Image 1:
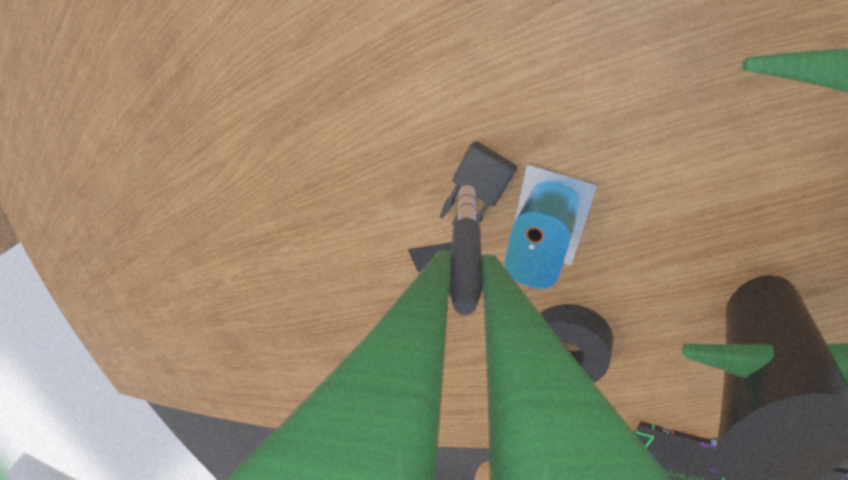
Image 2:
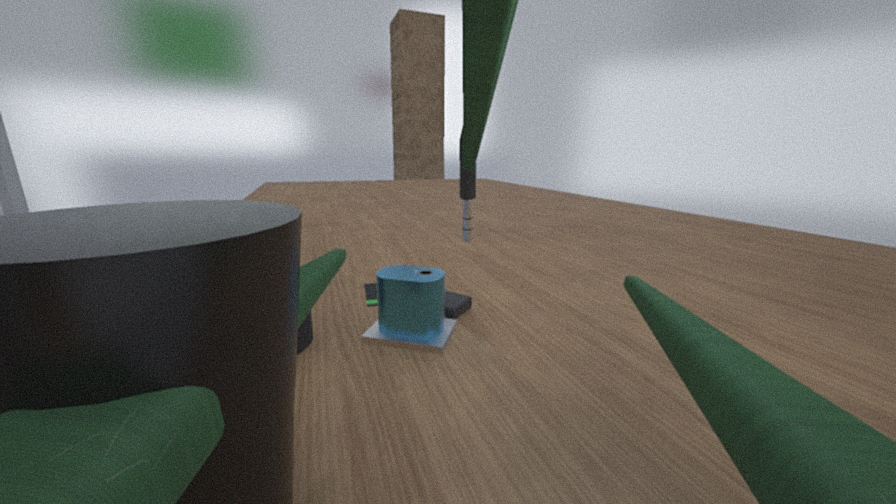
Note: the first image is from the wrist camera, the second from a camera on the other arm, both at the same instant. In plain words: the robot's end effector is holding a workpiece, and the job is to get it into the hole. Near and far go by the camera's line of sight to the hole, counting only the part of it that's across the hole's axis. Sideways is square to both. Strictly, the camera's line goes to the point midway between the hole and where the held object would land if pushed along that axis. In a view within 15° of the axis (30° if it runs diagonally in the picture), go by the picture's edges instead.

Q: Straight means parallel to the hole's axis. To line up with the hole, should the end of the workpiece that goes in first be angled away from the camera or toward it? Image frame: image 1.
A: toward
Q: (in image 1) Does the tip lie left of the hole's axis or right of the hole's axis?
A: Left
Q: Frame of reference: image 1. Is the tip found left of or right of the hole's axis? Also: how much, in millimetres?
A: Left, 32.9 mm
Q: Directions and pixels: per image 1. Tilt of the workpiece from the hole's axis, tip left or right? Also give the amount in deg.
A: Left, 17°
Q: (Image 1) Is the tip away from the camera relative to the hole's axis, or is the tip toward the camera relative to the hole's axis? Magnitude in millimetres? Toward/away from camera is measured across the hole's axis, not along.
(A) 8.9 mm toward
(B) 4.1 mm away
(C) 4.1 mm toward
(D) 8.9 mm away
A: A
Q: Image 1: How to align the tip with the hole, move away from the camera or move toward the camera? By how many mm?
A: Away, 8.9 mm
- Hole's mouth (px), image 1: [534, 235]
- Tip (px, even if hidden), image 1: [467, 191]
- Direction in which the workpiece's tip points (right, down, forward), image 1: [0.09, -0.52, 0.85]
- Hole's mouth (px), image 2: [425, 272]
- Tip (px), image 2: [467, 240]
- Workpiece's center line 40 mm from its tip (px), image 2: [467, 180]
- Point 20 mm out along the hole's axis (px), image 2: [425, 238]
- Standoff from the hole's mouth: 13.5 mm
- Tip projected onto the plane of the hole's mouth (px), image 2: [467, 261]
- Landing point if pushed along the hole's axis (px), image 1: [478, 178]
